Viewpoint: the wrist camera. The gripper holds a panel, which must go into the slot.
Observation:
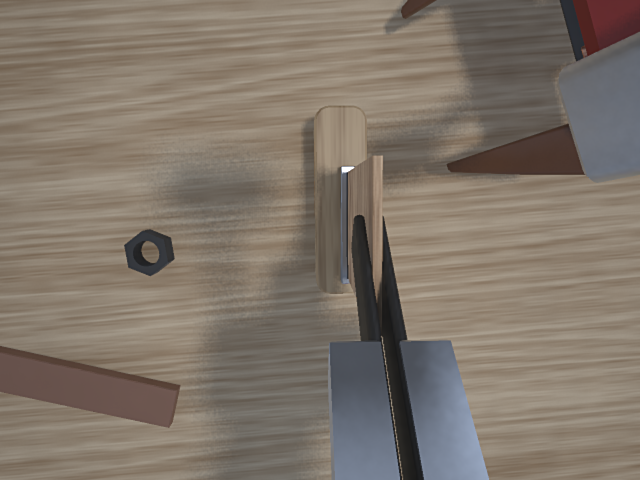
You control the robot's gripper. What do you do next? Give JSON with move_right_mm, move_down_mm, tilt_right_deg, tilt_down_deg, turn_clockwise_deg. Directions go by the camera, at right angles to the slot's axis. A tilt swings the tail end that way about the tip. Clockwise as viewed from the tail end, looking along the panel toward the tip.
{"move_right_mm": 0.1, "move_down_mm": 0.3, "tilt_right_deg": 0, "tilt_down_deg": 0, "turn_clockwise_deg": 0}

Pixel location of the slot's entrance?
[350, 225]

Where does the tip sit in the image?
[351, 226]

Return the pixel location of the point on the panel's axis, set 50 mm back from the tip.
[362, 235]

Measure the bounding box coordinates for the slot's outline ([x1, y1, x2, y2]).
[346, 171, 354, 278]

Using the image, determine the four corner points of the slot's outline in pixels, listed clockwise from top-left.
[346, 171], [353, 171], [354, 278], [346, 278]

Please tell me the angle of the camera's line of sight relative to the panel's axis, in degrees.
7 degrees

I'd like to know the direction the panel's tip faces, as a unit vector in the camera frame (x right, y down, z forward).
[-0.02, -0.11, 0.99]

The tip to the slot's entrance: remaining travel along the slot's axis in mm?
Can't tell exactly when looking along the axis: about 0 to 23 mm. A look from the side would settle it.

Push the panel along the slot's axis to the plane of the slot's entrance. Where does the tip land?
[350, 225]

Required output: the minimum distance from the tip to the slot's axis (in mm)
0 mm
